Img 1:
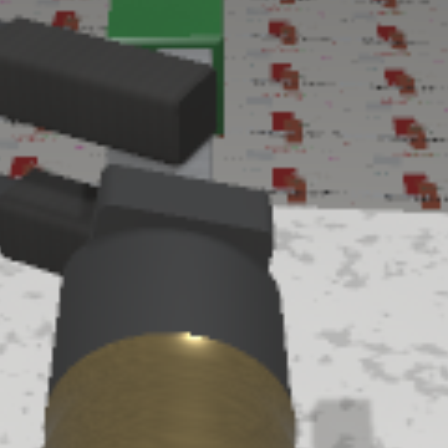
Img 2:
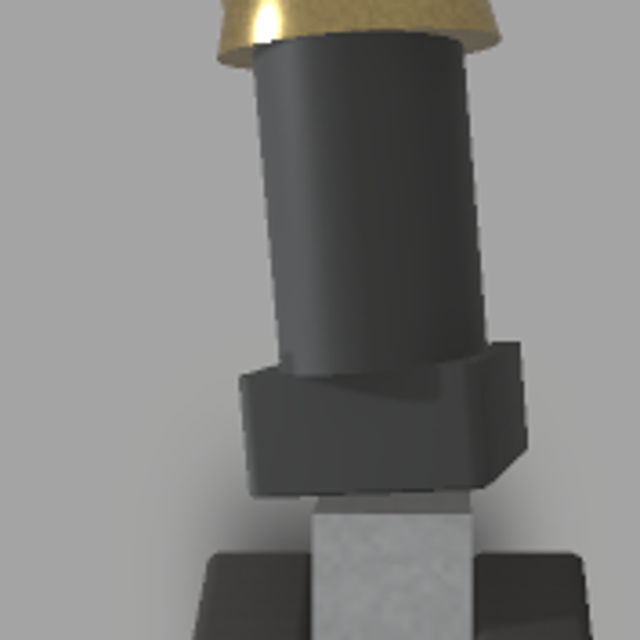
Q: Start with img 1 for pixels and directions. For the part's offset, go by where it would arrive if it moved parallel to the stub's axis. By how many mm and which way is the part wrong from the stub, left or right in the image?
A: 2 mm right
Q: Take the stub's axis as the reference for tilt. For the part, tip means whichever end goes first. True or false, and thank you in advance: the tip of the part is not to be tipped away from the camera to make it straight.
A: True
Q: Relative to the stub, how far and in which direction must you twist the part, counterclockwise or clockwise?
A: Twist it 13.0° counterclockwise.
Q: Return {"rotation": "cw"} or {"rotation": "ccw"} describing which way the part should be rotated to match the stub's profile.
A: {"rotation": "ccw"}
